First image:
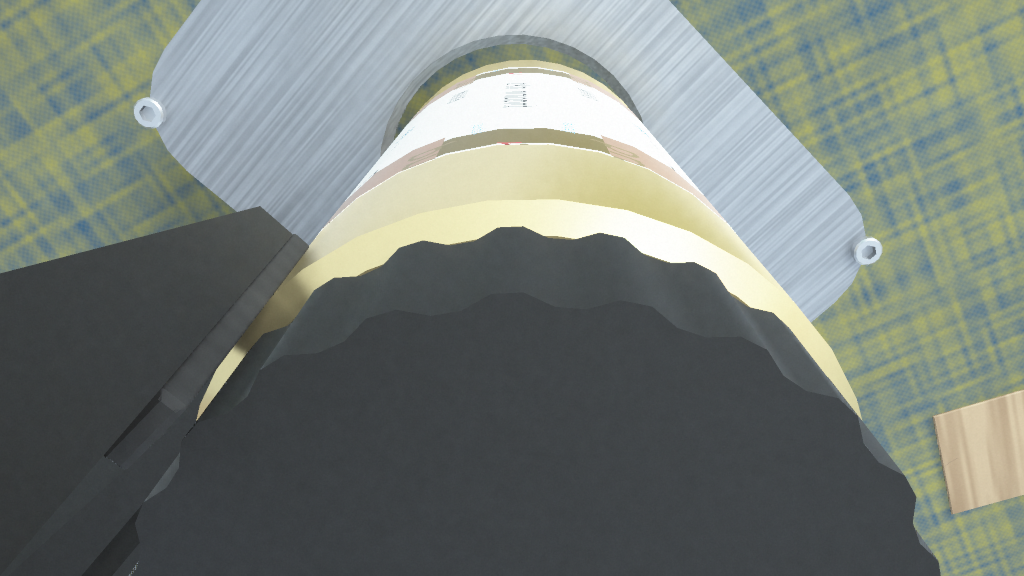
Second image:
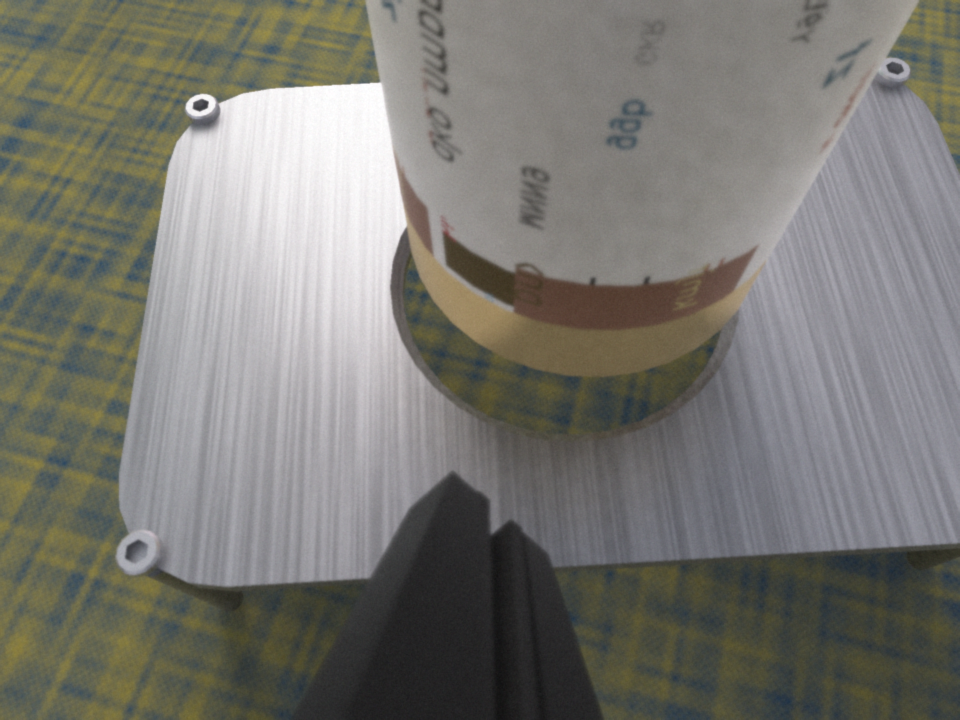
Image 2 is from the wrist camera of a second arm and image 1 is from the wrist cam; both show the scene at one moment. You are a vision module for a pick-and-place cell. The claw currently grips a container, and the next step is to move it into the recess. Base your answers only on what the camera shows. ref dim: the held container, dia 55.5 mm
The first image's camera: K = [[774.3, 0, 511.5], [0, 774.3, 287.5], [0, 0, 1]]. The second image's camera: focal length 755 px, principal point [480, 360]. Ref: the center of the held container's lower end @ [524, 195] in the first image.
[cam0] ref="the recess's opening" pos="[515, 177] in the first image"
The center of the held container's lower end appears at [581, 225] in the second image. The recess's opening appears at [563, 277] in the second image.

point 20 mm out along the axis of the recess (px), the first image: [515, 200]
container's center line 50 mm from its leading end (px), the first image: [525, 280]
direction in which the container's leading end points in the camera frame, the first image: [0.01, -0.37, 0.93]
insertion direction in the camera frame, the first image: [0.01, -0.36, 0.93]
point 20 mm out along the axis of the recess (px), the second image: [574, 207]
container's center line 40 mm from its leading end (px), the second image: [617, 16]
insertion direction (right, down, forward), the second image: [0.02, 0.44, 0.90]
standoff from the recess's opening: 14 mm
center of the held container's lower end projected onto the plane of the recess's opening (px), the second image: [573, 273]
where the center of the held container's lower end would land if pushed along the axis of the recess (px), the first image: [523, 180]
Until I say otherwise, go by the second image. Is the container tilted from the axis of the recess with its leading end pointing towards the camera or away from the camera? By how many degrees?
away, 0.4 degrees
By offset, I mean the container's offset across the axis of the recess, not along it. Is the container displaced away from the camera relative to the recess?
Yes
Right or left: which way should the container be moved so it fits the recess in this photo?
left
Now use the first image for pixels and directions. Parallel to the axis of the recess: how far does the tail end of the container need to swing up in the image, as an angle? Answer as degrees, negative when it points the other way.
0.1
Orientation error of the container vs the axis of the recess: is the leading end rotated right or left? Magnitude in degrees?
right, 0.4 degrees
